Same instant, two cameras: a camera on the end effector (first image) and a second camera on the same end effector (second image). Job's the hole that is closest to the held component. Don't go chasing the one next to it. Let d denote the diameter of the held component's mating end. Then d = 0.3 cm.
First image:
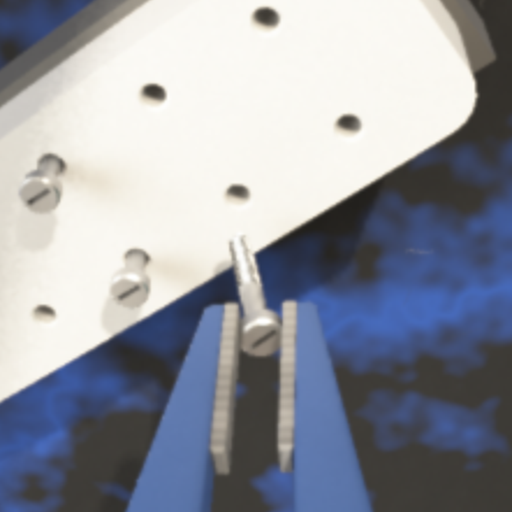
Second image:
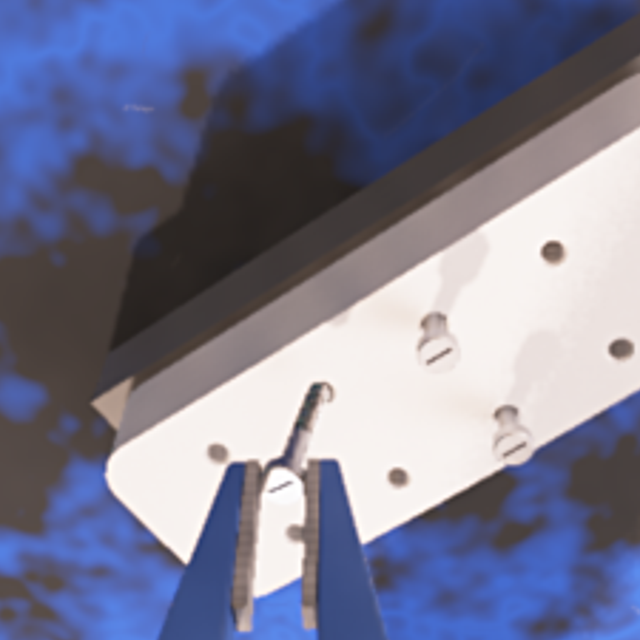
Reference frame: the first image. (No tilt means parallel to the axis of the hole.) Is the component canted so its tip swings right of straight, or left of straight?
Left

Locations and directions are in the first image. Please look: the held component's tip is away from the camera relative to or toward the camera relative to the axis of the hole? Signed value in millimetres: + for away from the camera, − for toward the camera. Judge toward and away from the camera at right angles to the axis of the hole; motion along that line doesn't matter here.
4

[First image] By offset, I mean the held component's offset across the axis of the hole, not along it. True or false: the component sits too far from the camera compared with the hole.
True
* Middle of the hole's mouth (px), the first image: [238, 196]
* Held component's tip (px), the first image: [238, 242]
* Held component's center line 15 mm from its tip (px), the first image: [255, 308]
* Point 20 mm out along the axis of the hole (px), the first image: [228, 281]
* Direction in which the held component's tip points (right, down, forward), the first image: [-0.26, -0.39, 0.88]
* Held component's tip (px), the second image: [318, 389]
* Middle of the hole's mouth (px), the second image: [321, 392]
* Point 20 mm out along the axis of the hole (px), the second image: [319, 480]
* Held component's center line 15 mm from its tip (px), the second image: [293, 455]
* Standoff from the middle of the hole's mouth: 5 mm
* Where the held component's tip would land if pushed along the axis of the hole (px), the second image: [319, 368]
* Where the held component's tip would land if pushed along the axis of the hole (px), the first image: [241, 221]
